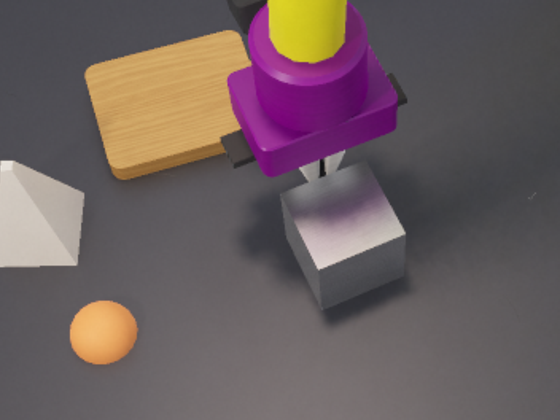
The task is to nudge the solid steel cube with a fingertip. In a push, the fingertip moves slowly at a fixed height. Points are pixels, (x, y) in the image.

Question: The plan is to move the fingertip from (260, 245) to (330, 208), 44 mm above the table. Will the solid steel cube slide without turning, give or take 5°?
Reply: No.

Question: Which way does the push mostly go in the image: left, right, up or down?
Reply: right
